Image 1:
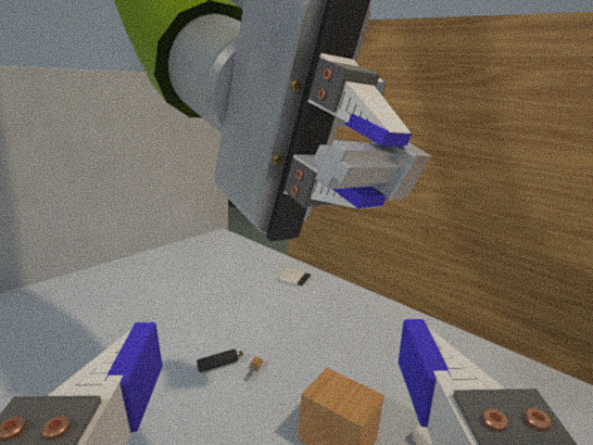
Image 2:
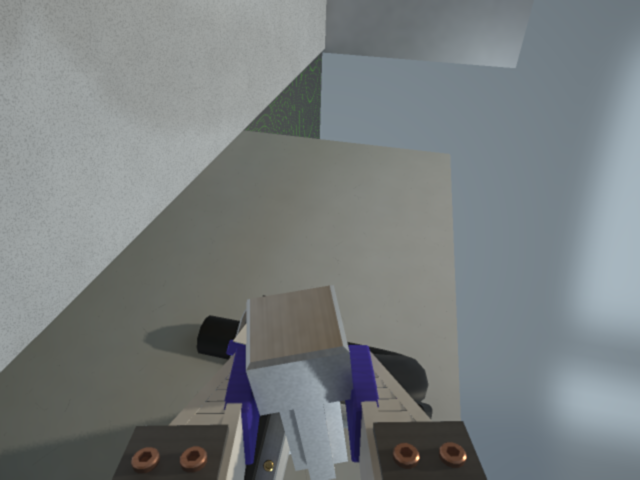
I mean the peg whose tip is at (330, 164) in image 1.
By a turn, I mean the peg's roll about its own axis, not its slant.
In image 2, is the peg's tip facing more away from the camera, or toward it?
Away
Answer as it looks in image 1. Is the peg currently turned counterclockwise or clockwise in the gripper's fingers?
Clockwise
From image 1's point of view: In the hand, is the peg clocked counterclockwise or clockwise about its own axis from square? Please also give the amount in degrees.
Clockwise, 6°
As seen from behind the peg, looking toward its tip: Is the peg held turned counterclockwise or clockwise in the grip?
Counterclockwise
